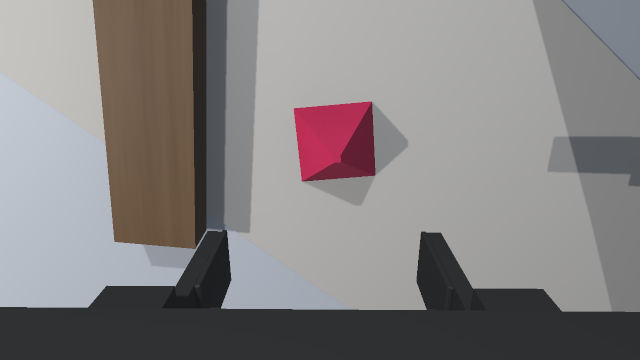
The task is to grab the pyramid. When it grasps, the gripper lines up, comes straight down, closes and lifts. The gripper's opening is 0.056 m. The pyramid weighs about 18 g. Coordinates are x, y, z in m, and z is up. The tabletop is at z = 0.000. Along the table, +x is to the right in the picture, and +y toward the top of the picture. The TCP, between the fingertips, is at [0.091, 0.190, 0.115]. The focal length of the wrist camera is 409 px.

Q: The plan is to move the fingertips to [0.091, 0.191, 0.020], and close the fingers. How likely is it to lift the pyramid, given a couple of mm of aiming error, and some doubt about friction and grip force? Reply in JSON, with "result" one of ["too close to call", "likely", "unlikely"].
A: {"result": "too close to call"}
